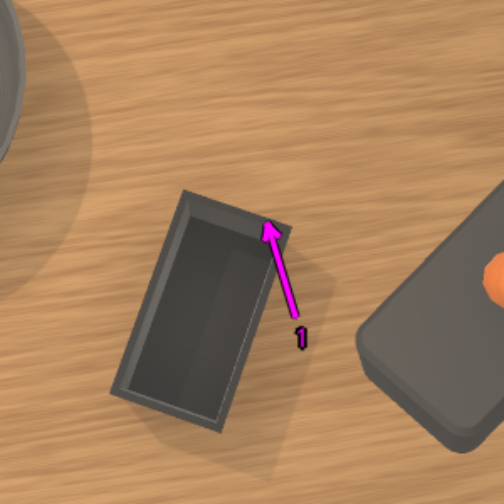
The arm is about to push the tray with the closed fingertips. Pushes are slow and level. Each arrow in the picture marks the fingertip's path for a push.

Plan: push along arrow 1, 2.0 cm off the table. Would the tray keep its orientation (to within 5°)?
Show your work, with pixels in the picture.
The push goes from [295, 316] to [267, 224].
In the picture, it goes mostly up.
The center of mass is at [202, 314].
The push's line passes right of the center of mass.
Pushing up, right of the center of mass, turns it counterclockwise.
Answer: No
